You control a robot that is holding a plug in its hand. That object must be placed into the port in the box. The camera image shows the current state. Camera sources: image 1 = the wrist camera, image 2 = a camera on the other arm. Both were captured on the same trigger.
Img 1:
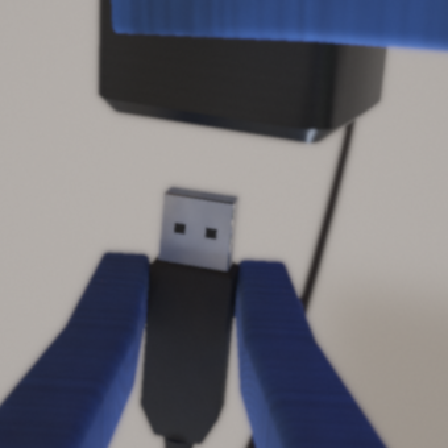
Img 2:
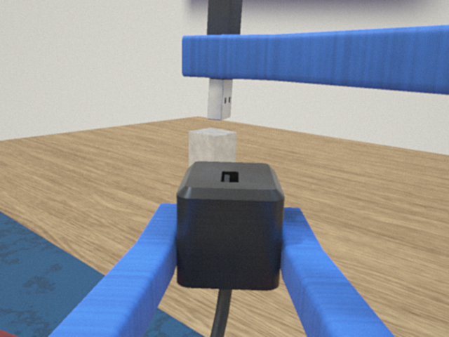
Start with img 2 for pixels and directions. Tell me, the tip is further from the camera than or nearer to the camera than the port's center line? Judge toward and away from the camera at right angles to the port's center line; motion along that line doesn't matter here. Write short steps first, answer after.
Img 2: tip at [219, 118], port at [230, 176]
Img 1: tip at [201, 194], port at [263, 115]
Let g be the gap along the axis, d the offset away from img 2's camera, and s the offset to the right in img 2
s ≈ -3.7 mm
In img 2 it looks 17.9 mm out along the axis: 0.97 g + 0.26 d = 17.9
In img 1 it looks -9.1 mm across the axis (right is positive): -0.93 d - 0.38 s = -9.1
Solving: g = 15.4 mm, d = 11.3 mm
So: Further

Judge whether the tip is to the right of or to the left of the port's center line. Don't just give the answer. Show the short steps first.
Tip at [219, 118], port at [230, 176]
Gap along the axis ≈ 15.6 mm
Pushed straight in, it lands at [218, 167]
Its miss has a component of 12.1 px to the left
Scale that way ≈ 3.28 px/mm
Offset = 12.1 / 3.28 = 3.7 mm
So: Left

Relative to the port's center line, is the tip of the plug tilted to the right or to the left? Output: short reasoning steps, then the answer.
Tip at [219, 118]
30 mm back along its center line: [225, 16]
If it were straight, that would be at [221, 15]
The difference has a component of 3.6 px to the right
At about 3.41 px/mm, that's 3.6 / 3.41 = 1.1 mm
Its rear end leans asin(1.1 / 30) = 2° that way, so its tip points to the left
So: Left

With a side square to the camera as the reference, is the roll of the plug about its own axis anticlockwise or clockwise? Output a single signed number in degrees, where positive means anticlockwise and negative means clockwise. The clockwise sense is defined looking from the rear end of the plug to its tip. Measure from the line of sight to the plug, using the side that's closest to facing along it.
-14

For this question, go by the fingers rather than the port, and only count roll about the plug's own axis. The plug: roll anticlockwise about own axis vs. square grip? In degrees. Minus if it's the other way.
+13

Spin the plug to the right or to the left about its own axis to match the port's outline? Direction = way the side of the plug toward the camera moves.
Right

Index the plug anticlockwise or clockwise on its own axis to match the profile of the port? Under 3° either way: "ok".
Anticlockwise

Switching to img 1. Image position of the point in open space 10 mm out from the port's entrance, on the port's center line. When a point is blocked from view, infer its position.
[258, 179]

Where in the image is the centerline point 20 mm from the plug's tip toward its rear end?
[191, 305]

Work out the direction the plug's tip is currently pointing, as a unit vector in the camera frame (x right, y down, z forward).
[0.08, -0.96, -0.28]

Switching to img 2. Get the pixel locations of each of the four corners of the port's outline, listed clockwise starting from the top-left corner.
[221, 171], [238, 171], [239, 182], [220, 182]

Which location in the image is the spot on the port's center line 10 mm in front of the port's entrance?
[231, 142]

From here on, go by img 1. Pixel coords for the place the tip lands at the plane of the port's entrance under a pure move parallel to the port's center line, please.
[206, 100]

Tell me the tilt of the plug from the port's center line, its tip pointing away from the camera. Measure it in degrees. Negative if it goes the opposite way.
+1
